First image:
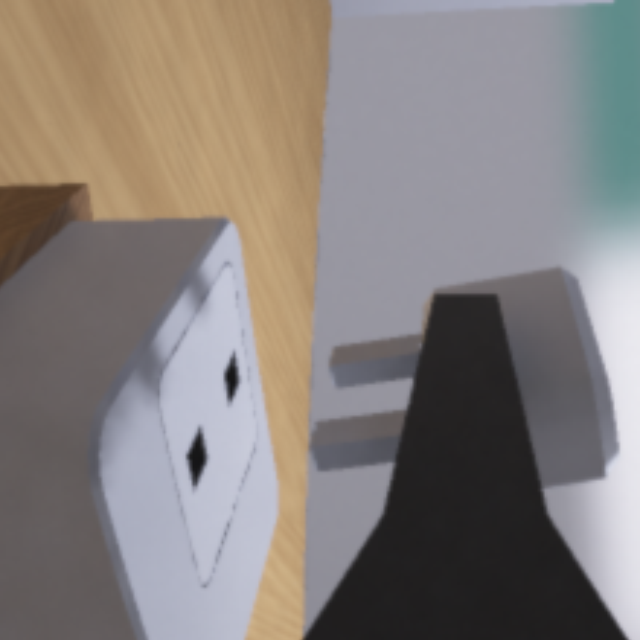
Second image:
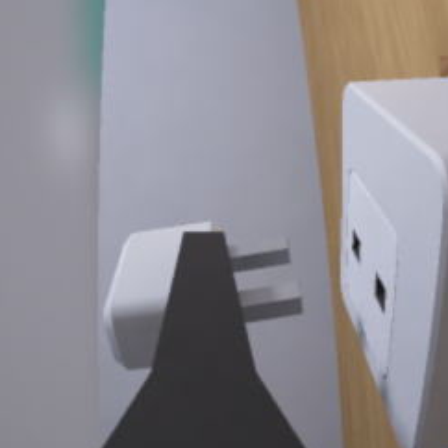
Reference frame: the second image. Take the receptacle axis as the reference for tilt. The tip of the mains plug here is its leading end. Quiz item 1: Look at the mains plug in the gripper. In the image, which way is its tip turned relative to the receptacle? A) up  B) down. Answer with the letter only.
A

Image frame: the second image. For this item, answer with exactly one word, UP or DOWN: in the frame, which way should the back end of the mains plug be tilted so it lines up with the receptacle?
UP

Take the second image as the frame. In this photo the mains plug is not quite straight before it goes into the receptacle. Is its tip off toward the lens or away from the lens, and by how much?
Toward the lens, 3.9°

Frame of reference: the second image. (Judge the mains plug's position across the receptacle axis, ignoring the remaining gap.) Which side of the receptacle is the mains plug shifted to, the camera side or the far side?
The far side, 2.0 mm.
